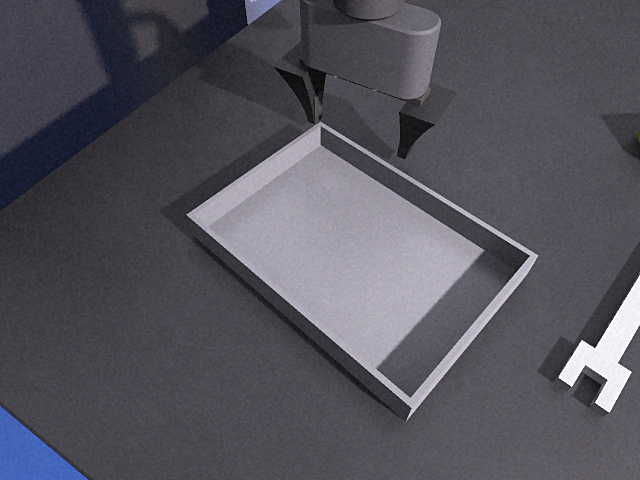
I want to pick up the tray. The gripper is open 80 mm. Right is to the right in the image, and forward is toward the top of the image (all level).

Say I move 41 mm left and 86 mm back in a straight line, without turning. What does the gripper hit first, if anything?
The tray
